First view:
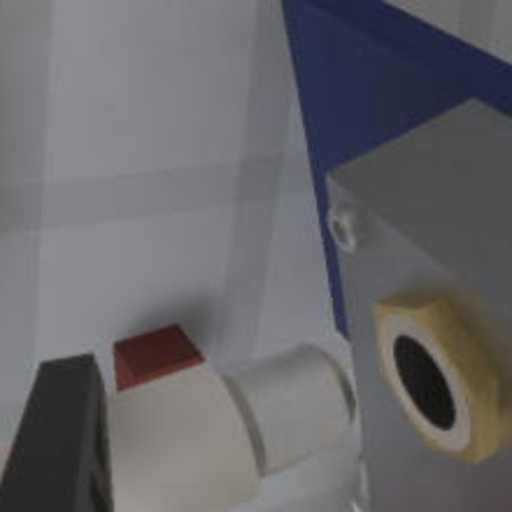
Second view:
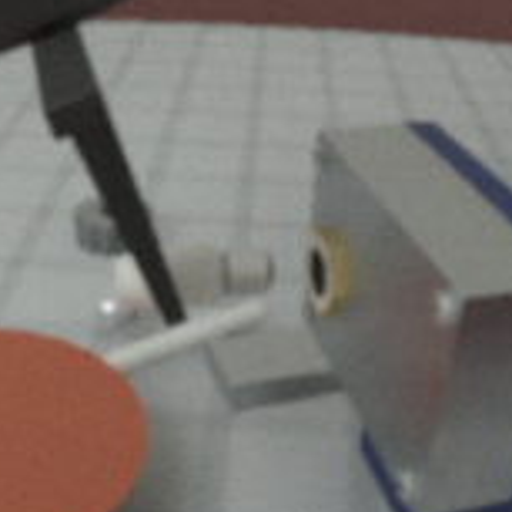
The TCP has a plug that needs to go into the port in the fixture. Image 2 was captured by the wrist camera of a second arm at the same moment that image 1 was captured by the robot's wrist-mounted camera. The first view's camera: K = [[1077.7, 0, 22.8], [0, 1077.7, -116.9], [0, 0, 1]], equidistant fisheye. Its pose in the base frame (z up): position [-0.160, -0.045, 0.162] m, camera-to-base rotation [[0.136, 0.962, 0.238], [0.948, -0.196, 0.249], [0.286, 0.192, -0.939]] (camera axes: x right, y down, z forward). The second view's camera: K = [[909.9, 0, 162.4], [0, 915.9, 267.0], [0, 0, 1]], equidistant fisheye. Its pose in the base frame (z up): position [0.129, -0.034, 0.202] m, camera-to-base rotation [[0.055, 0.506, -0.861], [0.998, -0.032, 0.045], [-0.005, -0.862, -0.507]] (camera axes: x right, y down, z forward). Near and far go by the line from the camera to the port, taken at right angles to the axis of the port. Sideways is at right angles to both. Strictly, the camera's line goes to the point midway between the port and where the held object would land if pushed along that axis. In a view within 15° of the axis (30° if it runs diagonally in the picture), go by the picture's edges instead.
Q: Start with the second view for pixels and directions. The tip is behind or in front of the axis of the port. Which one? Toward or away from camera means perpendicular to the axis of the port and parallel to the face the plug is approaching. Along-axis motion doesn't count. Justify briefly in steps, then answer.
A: The second view: tip at (271, 269), port at (317, 272)
The first view: tip at (336, 387), port at (424, 382)
Let g be the gap along the axis, d the offset away from the second view's camera, and s the offset downward in the second view
s ≈ -2.1 mm
In the second view it looks 12.2 mm out along the axis: 0.95 g + 0.32 d = 12.2
In the first view it looks -4.5 mm across the axis (down is positive): -0.95 d - 0.32 s = -4.5
Solving: g = 11.0 mm, d = 5.4 mm
=> behind
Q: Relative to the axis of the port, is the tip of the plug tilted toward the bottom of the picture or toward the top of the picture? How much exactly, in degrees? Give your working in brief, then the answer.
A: Tip at (271, 269)
30 mm back along its center line: (157, 278)
If it were straight, that would be at (158, 281)
The difference has a component of 2.8 px toward the top of the picture
At about 3.9 px/mm, that's 2.8 / 3.9 = 0.7 mm
Its back end leans asin(0.7 / 30) = 1° that way, so its tip points toward the bottom of the picture
=> 1° down
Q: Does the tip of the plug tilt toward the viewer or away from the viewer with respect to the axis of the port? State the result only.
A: toward
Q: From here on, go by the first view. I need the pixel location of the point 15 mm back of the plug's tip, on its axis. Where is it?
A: (217, 435)
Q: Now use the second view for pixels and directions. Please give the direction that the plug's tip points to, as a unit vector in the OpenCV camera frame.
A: [1.00, -0.08, 0.06]
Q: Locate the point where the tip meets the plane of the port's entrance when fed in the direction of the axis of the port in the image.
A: (310, 265)
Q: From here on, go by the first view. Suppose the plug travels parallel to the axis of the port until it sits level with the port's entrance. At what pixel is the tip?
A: (416, 344)
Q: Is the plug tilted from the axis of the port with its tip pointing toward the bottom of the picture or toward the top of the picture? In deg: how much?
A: 5° down
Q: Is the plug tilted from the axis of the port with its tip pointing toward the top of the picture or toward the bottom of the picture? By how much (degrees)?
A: 5° down
